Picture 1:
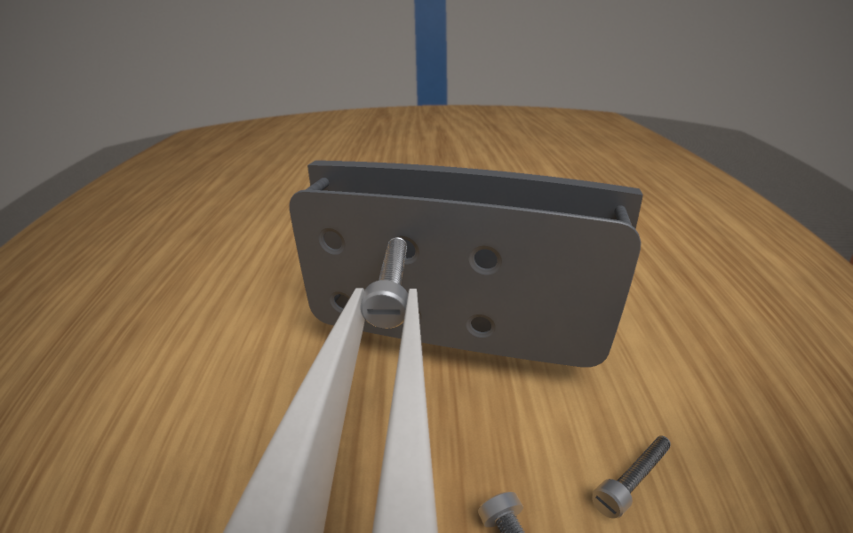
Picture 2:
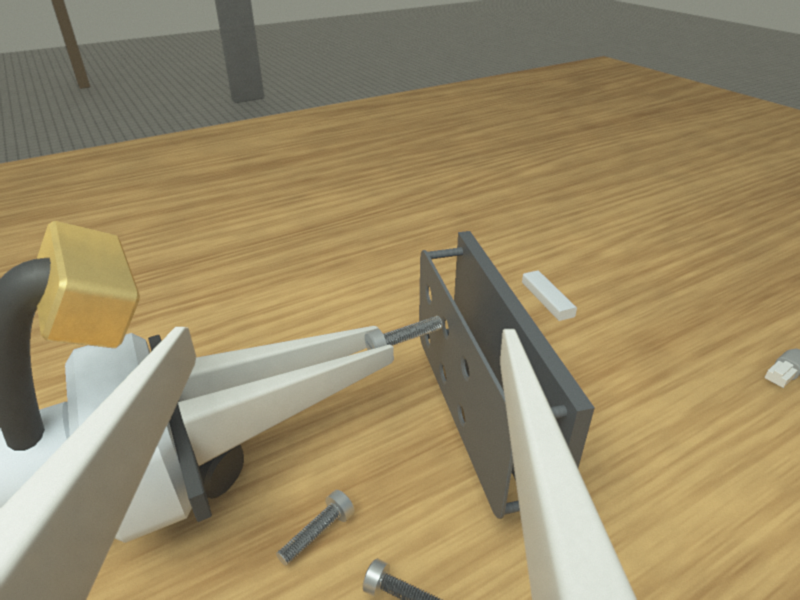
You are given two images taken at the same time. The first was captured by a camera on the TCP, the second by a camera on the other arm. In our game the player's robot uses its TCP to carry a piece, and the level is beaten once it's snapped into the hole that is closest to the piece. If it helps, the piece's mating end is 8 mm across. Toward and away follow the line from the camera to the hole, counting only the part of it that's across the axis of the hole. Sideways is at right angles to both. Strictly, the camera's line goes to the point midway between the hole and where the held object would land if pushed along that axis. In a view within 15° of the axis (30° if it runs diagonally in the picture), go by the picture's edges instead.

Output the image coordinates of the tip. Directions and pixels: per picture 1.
(397, 245)
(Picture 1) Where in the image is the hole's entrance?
(403, 250)
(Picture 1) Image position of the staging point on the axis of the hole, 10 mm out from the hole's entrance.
(395, 262)
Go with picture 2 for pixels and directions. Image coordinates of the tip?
(439, 322)
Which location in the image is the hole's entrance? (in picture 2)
(445, 328)
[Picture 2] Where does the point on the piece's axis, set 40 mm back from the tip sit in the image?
(372, 345)
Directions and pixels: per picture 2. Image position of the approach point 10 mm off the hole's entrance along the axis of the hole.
(427, 331)
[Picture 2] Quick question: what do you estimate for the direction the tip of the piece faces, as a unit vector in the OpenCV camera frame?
[0.89, -0.28, 0.36]
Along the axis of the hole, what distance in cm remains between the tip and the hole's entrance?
0.3 cm
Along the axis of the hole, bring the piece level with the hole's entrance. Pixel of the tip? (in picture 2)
(444, 321)
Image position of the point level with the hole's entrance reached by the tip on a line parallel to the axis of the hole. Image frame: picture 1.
(400, 242)
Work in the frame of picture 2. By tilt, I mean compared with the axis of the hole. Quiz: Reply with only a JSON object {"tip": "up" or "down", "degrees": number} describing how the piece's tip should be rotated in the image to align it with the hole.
{"tip": "down", "degrees": 9}
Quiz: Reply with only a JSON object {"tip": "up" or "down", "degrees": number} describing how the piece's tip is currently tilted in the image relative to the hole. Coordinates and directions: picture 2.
{"tip": "up", "degrees": 9}
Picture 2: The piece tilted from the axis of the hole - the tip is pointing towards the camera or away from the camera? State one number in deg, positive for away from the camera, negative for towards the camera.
10
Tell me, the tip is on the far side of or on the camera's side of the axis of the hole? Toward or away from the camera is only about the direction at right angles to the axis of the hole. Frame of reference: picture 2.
Camera's side
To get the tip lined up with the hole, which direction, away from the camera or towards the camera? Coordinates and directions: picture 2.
Away
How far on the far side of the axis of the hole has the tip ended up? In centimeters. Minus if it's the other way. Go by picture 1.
-0.2
